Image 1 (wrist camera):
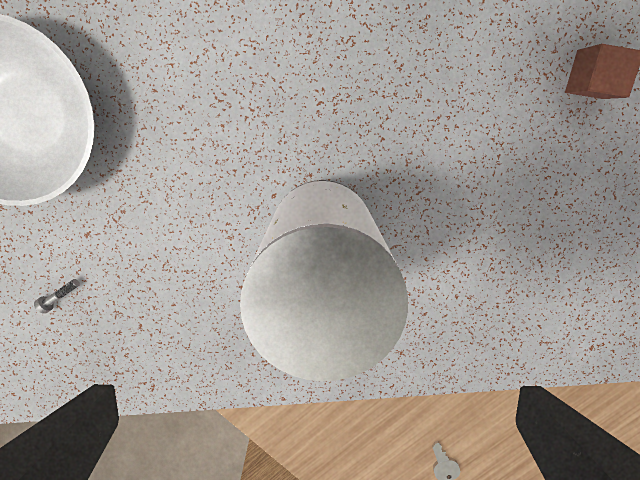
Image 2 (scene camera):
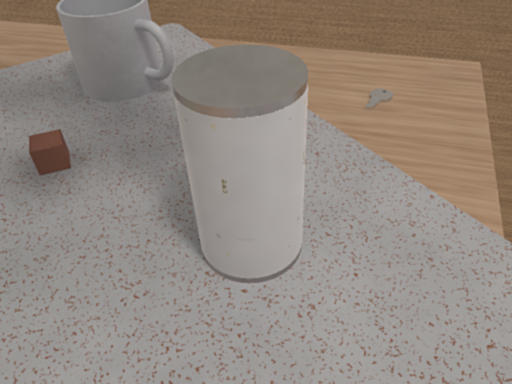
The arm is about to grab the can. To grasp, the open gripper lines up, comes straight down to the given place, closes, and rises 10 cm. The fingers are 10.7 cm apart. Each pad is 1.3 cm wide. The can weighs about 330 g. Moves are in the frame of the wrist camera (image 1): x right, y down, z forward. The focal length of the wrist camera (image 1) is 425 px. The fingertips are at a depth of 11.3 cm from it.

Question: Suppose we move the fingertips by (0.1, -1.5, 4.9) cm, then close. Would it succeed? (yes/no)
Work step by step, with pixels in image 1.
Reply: Open fingertips: (179, 315) and (459, 316)
Their height above the table: 12.7 cm
Way in: clear.
Between the pads: nothing. They close 0.5 cm short of it.
Answer: no

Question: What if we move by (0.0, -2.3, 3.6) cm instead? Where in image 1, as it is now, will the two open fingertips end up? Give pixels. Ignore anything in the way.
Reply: (166, 298) and (469, 299)

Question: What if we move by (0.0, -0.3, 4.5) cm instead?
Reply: (174, 349) and (462, 350)
